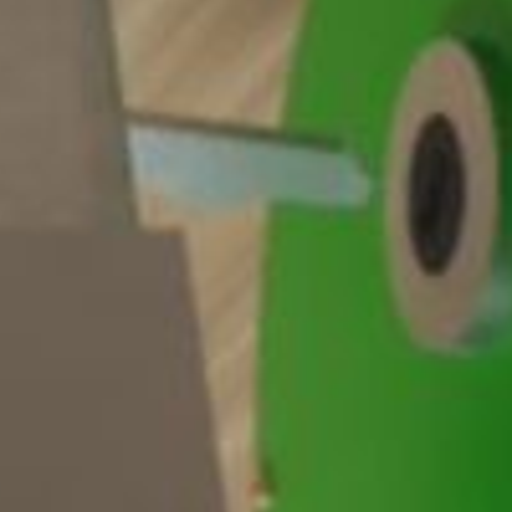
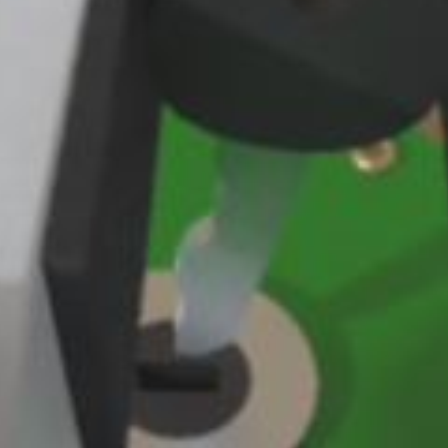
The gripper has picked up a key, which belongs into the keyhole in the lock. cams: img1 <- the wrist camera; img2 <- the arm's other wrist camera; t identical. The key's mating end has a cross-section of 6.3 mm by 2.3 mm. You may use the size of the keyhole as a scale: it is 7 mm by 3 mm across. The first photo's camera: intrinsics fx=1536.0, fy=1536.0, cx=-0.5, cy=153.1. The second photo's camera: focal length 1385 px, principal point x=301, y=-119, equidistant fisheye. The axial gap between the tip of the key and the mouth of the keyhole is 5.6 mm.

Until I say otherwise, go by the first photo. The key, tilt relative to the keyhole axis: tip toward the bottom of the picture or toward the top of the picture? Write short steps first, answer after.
Tip at x=363, y=184
10 mm back along its center line: x=237, y=168
If it were straight, that would be at x=229, y=179
The difference has a component of 11.6 px toward the top of the picture
At about 13.78 px/mm, that's 11.6 / 13.78 = 0.8 mm
Its tail end leans asin(0.8 / 10) = 5° that way, so its tip points toward the bottom of the picture
Final answer: down
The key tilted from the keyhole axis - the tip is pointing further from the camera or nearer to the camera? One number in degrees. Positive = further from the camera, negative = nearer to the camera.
10
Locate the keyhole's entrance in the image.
x=434, y=194
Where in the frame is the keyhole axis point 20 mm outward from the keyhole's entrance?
x=168, y=185
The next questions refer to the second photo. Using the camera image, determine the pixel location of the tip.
x=188, y=341
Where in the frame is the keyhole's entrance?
x=178, y=377
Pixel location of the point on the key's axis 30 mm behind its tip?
x=271, y=116
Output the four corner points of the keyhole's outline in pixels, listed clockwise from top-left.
x=136, y=361, x=220, y=364, x=220, y=393, x=135, y=391
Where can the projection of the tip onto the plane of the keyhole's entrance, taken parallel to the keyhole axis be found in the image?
x=187, y=379
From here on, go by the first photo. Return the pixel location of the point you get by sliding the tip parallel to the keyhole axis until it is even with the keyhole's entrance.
x=437, y=187
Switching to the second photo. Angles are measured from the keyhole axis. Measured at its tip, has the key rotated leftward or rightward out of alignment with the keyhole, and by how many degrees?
Leftward, 10°
